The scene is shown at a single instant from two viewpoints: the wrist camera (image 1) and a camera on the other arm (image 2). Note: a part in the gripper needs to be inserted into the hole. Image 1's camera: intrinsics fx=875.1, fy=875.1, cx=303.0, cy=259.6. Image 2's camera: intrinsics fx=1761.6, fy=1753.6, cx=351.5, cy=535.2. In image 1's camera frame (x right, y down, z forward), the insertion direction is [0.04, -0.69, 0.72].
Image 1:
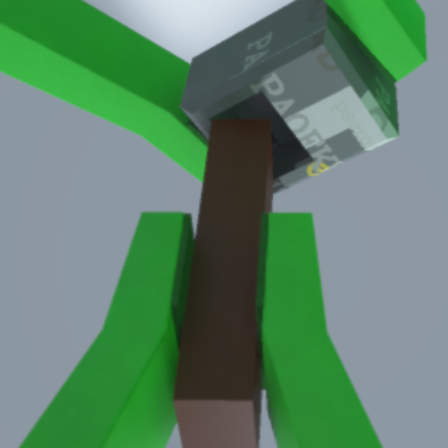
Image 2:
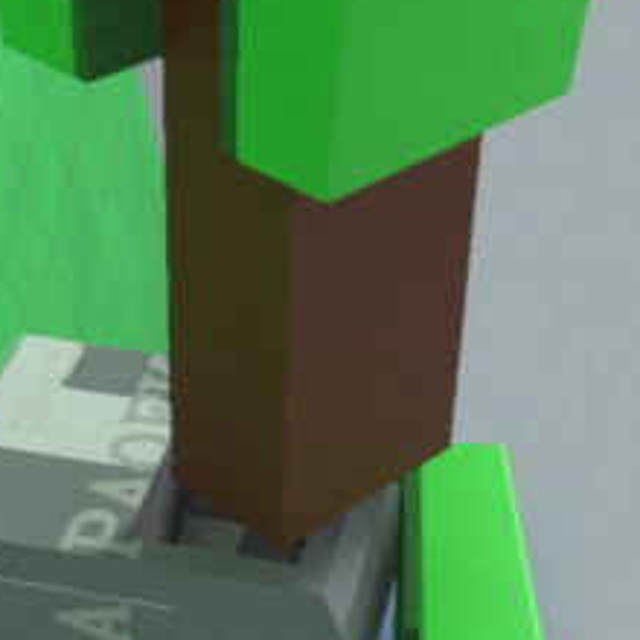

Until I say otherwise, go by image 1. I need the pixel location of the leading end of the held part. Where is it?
(243, 155)

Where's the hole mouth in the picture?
(262, 139)

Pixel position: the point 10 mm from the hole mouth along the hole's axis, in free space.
(258, 176)

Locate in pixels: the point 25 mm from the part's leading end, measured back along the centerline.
(233, 259)

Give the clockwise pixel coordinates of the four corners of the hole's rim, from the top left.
(208, 118), (261, 90), (314, 160), (263, 184)

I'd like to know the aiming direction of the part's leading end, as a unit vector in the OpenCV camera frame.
[0.01, -0.73, 0.69]

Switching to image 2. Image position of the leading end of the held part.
(313, 464)

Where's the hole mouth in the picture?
(244, 467)

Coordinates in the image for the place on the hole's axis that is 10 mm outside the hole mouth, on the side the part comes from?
(243, 341)

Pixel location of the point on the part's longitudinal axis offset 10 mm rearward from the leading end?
(318, 332)

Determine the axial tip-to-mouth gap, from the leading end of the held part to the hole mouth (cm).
0.07

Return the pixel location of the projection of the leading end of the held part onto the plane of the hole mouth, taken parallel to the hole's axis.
(313, 471)

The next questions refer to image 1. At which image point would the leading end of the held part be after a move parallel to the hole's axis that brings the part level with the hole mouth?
(243, 153)

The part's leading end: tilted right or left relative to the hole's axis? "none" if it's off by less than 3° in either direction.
none

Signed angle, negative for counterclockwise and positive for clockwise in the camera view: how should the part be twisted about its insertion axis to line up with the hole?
-32°

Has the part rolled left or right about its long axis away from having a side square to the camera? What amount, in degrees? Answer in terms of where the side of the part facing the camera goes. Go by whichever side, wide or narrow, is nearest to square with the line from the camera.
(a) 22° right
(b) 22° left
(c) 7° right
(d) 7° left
d

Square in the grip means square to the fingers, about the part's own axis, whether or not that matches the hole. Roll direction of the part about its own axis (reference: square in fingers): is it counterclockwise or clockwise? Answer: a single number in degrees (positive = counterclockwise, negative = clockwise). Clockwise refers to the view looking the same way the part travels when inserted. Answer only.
0

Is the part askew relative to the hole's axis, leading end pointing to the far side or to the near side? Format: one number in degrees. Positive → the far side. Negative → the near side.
-2

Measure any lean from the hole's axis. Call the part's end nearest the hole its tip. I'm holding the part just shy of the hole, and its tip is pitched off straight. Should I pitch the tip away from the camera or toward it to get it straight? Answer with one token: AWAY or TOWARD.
AWAY

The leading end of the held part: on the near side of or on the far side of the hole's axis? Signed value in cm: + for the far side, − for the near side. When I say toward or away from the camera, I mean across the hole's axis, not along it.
+0.34

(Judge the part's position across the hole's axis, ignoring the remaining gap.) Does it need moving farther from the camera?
No.

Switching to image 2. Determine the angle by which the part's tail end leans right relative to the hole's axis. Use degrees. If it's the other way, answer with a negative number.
+1

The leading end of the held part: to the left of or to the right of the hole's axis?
Right

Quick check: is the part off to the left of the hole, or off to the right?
It's off to the right.
